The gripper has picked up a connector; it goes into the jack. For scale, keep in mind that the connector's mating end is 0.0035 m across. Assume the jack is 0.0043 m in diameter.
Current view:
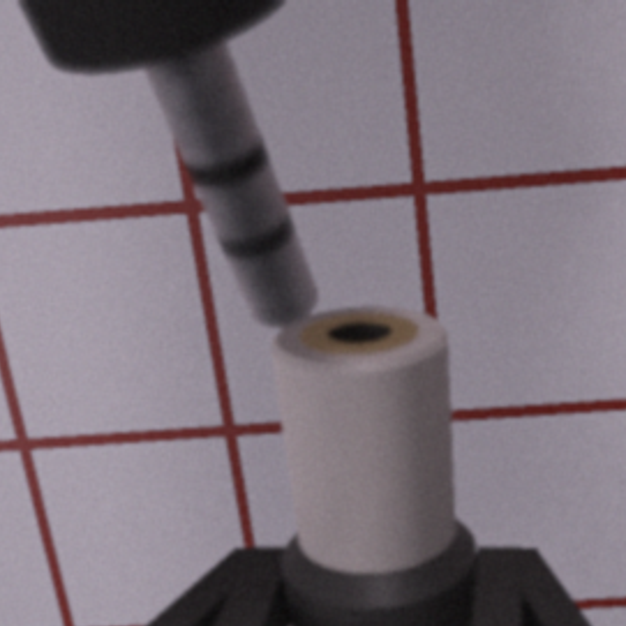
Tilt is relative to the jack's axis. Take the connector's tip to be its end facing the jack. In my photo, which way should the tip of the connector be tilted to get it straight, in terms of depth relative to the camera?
Toward the camera
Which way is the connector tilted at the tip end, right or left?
Right
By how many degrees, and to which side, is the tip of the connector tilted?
12.0° to the right
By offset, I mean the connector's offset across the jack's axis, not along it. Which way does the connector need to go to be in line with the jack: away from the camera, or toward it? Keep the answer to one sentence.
It needs to go away from the camera.
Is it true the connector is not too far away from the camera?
Yes
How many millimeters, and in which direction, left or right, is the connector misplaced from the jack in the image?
3.8 mm, left
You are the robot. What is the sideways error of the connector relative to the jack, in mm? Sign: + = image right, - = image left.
-3.8 mm
